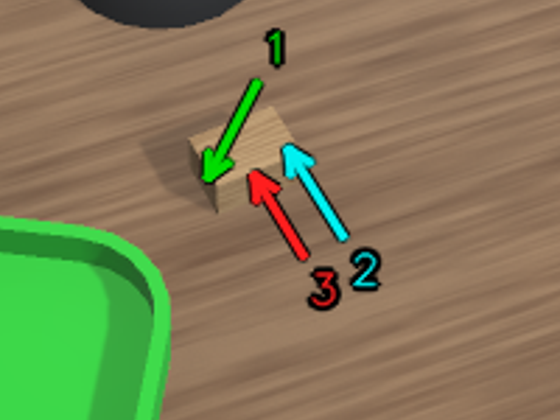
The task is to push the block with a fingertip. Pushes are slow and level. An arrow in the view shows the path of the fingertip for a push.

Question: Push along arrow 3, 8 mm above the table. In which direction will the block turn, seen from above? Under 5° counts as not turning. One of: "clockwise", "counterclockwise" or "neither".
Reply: neither
